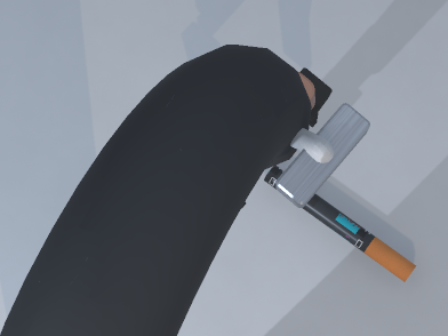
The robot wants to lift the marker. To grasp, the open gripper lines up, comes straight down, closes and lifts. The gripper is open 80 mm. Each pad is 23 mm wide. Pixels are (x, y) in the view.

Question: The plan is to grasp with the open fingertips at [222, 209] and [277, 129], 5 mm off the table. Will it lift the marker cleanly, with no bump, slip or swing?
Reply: No
